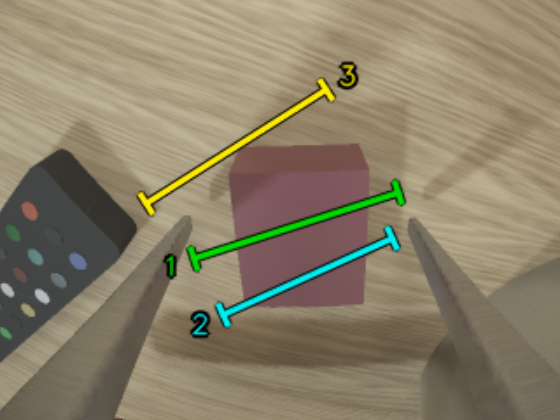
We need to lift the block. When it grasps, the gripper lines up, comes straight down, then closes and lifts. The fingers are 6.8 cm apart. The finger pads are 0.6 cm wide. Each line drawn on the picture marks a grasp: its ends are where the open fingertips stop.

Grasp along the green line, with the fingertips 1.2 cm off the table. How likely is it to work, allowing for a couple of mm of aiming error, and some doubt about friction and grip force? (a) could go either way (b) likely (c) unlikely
b
